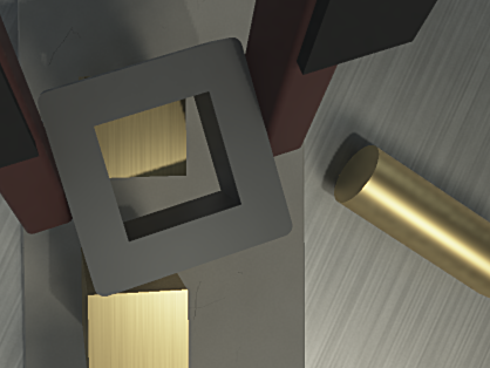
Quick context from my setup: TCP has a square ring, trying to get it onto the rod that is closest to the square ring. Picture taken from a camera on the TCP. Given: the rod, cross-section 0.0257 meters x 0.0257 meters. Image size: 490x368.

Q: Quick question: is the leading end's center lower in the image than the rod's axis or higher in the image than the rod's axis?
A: Lower

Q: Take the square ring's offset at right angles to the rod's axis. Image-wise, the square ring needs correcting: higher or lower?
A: Higher

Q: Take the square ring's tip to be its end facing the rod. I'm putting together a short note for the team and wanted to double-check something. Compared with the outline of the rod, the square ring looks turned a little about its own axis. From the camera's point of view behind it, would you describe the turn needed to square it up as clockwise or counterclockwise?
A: Clockwise

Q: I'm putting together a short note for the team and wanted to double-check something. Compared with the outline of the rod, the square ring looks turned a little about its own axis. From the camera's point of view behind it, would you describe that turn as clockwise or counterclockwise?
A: Counterclockwise

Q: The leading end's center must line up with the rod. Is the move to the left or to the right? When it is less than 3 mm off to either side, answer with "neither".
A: Left

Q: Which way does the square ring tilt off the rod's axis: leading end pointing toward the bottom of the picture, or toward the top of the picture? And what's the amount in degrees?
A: 0°
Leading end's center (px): x=155, y=156
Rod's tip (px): x=136, y=126
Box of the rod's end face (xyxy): [84, 75, 186, 178]
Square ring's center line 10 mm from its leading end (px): x=162, y=161
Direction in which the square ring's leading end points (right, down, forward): [-0.16, -0.04, 0.99]
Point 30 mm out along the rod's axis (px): x=151, y=136

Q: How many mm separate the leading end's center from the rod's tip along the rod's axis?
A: Can't tell exactly when looking along the axis: roughly 0 to 11 mm. A look from the side would help.
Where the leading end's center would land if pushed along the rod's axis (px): x=151, y=152
